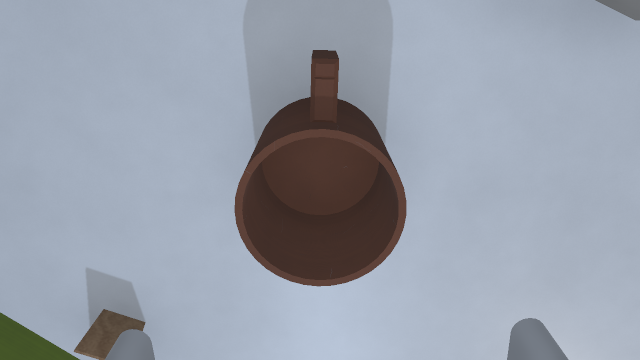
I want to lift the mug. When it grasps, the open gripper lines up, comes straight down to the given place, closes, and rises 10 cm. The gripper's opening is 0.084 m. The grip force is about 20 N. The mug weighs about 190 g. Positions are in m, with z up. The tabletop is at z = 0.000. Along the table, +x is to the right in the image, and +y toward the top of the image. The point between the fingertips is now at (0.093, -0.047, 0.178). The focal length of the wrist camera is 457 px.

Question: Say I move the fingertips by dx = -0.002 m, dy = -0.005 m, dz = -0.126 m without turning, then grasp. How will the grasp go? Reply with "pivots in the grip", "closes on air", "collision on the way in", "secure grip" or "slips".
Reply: secure grip
